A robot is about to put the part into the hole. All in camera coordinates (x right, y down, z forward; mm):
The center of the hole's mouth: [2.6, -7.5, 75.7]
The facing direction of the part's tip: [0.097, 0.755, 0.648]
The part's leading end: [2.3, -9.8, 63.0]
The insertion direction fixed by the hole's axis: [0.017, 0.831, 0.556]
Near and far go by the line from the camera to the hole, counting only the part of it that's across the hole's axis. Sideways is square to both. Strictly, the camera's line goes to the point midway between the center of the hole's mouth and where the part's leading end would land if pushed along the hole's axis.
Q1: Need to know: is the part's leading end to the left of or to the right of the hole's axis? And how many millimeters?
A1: 0.2 mm right

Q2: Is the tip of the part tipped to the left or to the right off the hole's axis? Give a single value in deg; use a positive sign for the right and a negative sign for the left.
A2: 4

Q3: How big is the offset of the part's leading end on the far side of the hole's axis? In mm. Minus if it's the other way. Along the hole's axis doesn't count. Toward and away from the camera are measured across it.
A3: -9.3

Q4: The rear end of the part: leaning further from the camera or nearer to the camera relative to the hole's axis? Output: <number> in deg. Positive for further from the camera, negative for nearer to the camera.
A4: -7
